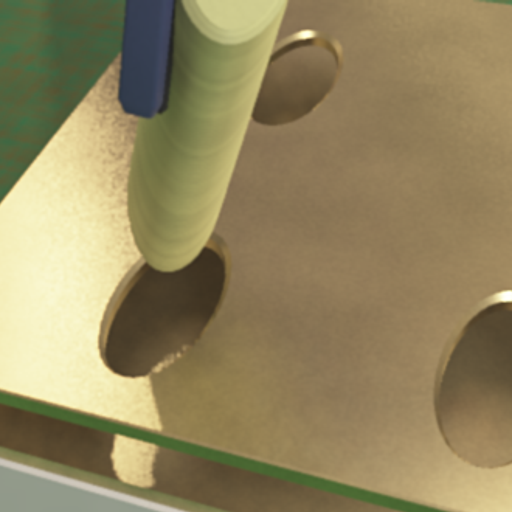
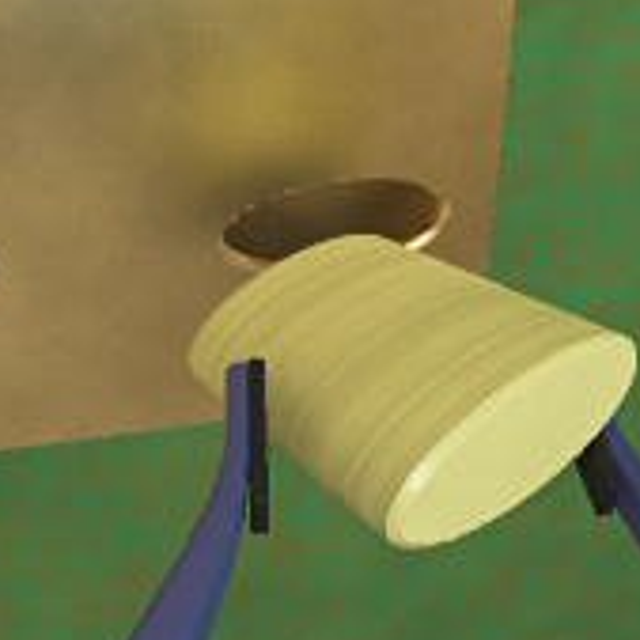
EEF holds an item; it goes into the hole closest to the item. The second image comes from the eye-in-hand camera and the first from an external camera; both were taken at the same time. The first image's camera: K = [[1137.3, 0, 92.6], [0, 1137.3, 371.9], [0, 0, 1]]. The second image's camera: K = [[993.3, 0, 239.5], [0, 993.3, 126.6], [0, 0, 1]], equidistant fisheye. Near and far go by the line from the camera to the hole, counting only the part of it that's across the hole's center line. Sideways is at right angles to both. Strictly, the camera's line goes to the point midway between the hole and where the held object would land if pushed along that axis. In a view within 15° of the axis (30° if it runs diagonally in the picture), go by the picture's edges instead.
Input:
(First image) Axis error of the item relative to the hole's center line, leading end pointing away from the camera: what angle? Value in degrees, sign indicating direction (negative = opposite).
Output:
+20

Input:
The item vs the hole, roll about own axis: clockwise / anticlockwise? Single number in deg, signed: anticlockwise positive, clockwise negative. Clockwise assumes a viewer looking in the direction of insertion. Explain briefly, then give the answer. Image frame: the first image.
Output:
Across its leading end, its midline runs from (135, 172) to (216, 186)
Matched to the hole, that would run from (138, 164) to (214, 195)
So it's rolled about 15° anticlockwise
=> +15

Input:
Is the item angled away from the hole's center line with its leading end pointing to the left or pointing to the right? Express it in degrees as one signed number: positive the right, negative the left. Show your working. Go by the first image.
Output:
Leading end at (176, 179)
30 mm back along its center line: (205, 62)
If it were straight, that would be at (173, 18)
The difference has a component of 30.7 px to the right
At about 6.58 px/mm, that's 30.7 / 6.58 = 4.7 mm
Its rear end leans asin(4.7 / 30) = 9° that way, so its leading end points to the left
=> -9

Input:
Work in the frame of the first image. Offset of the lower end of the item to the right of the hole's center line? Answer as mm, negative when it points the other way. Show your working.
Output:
Leading end at (176, 179), hole at (166, 298)
Gap along the axis ≈ 16.4 mm
Pushed straight in, it lands at (177, 253)
Its miss has a component of 12.0 px to the right
Scale that way ≈ 5.57 px/mm
Offset = 12.0 / 5.57 = 2.2 mm
=> +2.2

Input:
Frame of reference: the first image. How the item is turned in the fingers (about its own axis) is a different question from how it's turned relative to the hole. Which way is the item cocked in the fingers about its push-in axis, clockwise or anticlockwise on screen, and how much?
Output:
anticlockwise, 22°

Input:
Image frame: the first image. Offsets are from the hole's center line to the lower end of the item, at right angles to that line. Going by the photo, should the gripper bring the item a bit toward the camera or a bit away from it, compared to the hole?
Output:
A bit toward the camera, 12.5 mm.

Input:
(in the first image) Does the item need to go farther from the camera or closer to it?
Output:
Closer to the camera, by 12.5 mm.
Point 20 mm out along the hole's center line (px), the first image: (164, 205)
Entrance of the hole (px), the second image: (337, 228)
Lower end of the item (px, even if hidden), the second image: (291, 304)
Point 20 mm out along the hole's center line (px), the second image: (374, 293)
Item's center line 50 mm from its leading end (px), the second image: (492, 422)
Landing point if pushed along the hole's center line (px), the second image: (268, 249)

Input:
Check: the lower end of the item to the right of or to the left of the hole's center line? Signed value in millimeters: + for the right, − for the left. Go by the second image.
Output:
-12.4
